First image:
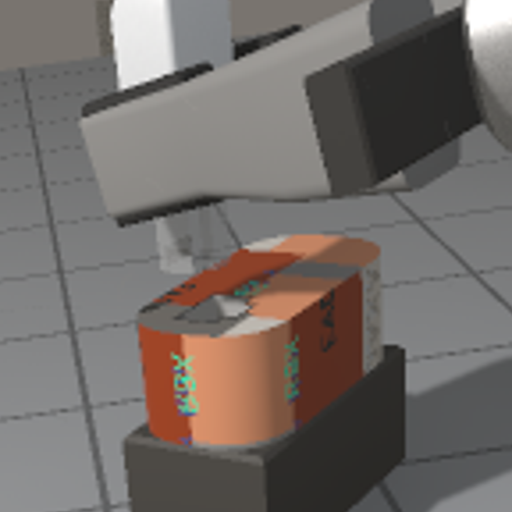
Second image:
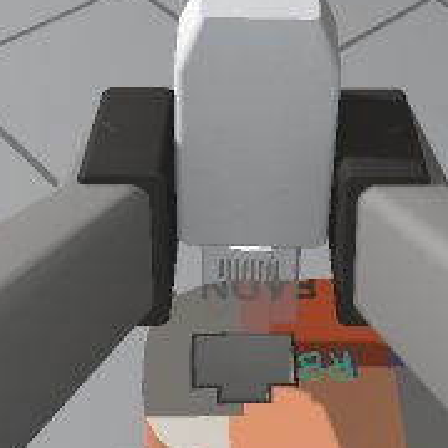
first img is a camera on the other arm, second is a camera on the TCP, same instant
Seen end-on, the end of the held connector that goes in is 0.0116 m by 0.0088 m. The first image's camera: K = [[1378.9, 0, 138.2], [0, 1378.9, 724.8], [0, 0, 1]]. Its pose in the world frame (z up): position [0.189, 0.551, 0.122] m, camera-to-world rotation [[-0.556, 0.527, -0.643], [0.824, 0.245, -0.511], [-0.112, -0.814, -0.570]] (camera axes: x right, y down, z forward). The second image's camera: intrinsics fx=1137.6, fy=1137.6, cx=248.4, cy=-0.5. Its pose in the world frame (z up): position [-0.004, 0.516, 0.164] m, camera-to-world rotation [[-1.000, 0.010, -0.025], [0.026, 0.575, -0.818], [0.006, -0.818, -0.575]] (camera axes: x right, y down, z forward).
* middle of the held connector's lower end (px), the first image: x=196, y=264
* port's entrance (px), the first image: x=214, y=308
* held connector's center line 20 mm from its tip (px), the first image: x=183, y=139
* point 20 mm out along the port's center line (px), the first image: x=204, y=186
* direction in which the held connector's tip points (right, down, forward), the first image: [0.13, 0.83, 0.54]
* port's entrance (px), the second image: x=243, y=359
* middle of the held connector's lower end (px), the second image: x=248, y=302
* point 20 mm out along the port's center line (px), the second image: x=244, y=249
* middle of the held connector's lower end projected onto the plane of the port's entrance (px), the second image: x=248, y=338
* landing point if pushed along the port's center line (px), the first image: x=200, y=305

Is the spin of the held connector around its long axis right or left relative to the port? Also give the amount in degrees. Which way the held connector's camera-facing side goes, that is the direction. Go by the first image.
2° left

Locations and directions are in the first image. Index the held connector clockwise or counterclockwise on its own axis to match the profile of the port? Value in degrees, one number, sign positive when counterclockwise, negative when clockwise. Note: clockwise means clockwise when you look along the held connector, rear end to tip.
2

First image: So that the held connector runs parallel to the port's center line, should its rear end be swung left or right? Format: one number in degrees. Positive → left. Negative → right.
-1

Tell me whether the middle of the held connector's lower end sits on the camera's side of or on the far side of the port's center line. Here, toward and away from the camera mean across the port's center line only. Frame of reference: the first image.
far side

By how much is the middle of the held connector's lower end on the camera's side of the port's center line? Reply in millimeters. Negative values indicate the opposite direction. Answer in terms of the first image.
-2.3

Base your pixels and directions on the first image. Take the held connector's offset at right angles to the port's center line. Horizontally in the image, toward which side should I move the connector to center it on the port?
The right.

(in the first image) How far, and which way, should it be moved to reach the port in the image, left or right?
2.4 mm right

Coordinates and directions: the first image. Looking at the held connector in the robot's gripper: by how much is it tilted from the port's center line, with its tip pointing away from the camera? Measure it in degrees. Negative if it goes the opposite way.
-2

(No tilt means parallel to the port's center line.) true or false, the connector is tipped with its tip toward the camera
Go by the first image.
true
